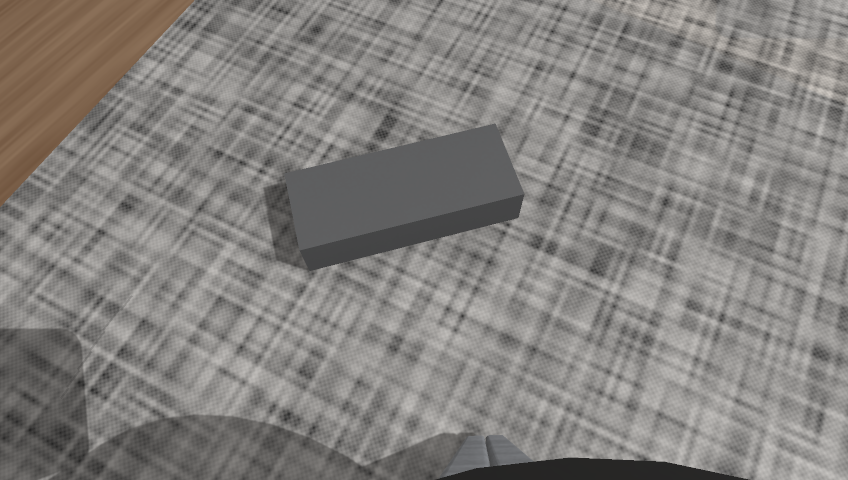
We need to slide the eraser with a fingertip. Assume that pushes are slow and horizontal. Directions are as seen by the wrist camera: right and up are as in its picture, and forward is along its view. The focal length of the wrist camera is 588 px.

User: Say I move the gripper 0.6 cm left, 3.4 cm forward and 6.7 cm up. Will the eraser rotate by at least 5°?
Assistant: Yes

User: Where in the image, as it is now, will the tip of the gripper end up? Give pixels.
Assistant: (447, 145)

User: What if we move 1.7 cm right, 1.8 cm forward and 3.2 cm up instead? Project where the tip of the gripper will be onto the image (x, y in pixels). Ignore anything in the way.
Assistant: (550, 283)
